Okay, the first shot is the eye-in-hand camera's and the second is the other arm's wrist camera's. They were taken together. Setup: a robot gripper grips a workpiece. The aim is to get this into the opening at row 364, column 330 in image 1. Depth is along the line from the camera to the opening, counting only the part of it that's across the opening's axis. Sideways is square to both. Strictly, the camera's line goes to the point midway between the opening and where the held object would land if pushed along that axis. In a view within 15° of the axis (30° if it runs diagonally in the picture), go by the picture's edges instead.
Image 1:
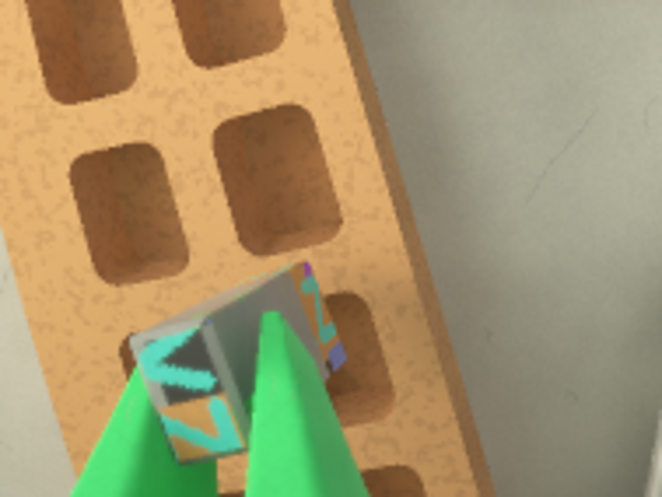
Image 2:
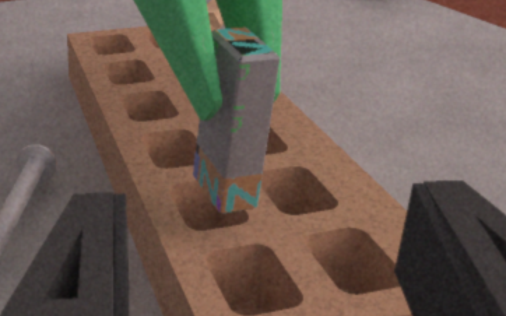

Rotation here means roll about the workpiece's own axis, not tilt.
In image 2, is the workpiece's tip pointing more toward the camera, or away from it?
away
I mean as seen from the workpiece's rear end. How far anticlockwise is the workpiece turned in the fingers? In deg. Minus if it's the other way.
6
